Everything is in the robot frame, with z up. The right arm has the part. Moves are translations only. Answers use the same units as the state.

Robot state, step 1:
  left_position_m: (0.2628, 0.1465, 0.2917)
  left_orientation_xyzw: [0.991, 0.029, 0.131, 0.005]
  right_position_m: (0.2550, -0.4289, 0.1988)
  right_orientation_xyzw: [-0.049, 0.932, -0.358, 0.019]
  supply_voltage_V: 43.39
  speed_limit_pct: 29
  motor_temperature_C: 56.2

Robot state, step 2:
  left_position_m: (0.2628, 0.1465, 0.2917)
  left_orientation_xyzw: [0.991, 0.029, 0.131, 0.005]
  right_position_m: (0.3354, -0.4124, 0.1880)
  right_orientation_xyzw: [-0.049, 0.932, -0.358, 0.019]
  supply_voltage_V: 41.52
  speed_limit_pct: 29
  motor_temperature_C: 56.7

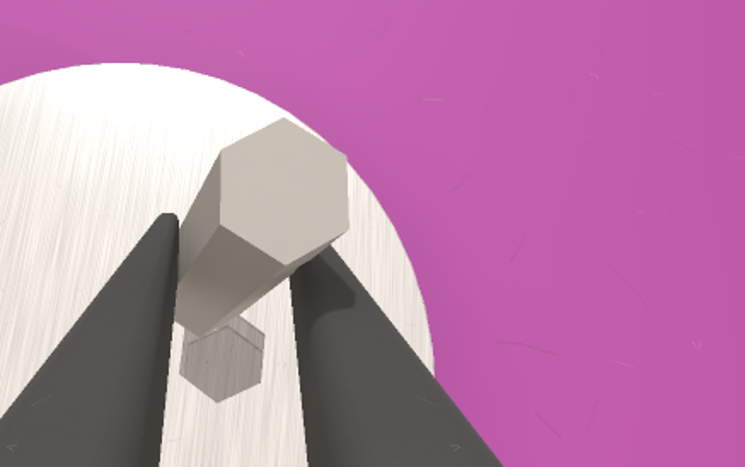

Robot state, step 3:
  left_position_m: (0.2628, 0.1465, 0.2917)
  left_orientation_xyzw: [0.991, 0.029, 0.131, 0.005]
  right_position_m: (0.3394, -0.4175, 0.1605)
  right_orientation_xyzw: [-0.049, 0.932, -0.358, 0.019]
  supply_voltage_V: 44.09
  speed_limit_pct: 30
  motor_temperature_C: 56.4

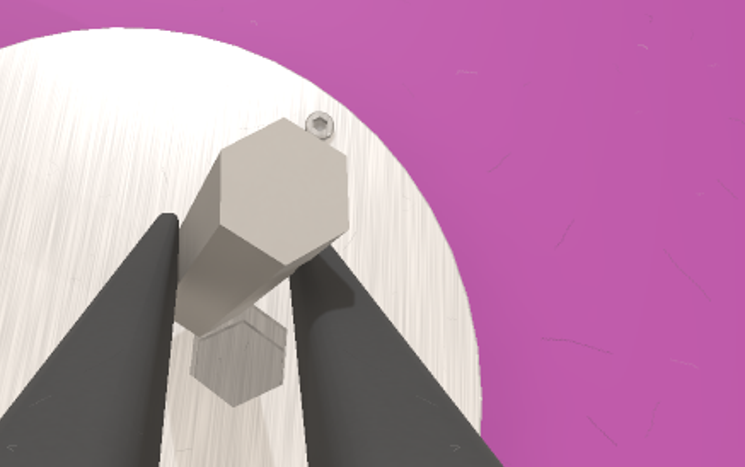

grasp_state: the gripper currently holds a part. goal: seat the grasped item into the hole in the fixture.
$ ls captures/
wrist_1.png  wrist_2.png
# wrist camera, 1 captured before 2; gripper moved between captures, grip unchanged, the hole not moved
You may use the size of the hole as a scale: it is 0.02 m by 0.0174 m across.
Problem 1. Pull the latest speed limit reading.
30%
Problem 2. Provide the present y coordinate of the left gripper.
0.1465
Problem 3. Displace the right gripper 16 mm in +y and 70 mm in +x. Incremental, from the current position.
(0.0700, 0.0160, 0.0000)
